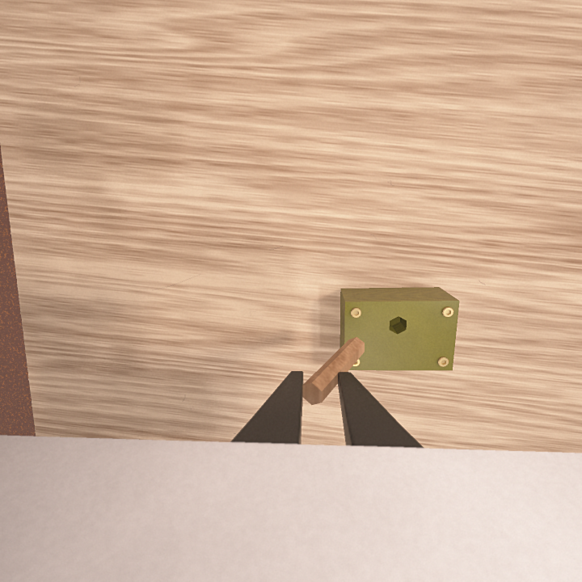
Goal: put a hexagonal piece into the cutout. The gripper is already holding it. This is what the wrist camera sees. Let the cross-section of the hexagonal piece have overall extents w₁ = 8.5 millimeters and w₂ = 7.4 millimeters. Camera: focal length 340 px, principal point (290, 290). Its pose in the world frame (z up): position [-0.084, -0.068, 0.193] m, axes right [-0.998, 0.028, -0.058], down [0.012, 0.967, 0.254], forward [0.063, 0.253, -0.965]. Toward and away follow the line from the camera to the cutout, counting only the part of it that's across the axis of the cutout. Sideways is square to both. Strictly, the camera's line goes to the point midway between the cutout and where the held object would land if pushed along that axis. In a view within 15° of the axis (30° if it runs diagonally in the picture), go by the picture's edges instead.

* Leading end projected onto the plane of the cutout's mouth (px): (350, 326)
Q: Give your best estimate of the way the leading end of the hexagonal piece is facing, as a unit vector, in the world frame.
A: [-0.45, 0.00, -0.89]
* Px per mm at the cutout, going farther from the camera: 1.8
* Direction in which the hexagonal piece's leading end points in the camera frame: [0.50, -0.24, 0.83]
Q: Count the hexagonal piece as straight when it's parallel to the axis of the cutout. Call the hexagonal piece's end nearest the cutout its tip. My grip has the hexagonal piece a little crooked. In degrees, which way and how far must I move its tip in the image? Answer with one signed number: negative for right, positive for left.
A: 24°
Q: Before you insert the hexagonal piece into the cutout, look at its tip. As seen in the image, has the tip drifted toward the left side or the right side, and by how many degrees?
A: The right side, 24 degrees
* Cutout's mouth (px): (397, 325)
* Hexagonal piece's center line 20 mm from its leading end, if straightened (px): (363, 367)
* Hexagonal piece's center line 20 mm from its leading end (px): (339, 364)
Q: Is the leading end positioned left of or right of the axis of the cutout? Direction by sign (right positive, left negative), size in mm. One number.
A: -21.6
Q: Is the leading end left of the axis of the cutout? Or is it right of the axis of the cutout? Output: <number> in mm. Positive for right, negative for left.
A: -21.6
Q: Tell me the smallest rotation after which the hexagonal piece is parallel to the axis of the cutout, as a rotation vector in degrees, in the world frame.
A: [0, -27, 0]
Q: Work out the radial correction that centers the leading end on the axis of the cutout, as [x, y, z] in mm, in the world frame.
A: [-24.0, -0.4, 0.0]
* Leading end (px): (356, 345)
